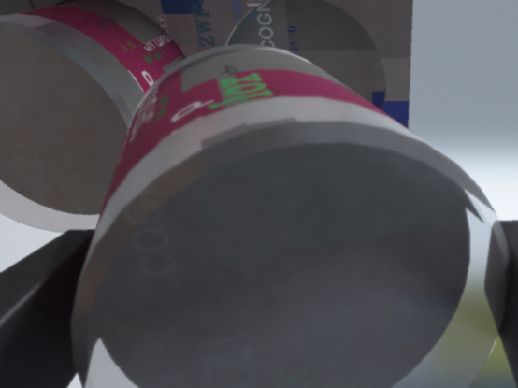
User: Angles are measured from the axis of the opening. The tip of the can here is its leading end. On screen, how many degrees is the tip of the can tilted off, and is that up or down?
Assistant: 2°, down
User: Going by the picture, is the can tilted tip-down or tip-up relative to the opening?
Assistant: tip-down
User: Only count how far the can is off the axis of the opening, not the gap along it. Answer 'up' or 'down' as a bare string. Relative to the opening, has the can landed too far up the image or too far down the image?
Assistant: down
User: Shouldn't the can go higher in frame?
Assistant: Yes
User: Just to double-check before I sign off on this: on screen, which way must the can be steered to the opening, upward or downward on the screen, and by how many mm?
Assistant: Upward, 3.0 mm
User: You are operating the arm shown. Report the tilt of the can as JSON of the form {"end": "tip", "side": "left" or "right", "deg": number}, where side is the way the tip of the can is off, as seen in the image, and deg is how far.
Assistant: {"end": "tip", "side": "left", "deg": 17}
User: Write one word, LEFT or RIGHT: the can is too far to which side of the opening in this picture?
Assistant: LEFT
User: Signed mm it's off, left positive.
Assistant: 5.2 mm
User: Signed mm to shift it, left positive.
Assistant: -5.2 mm
